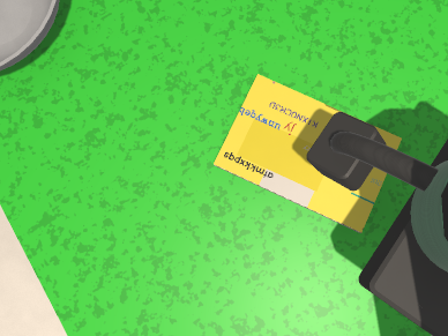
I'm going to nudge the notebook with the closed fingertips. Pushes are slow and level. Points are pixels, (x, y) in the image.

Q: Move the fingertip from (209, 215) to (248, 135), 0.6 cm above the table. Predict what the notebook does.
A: It slides, and turns clockwise by about 25° (seen from above).
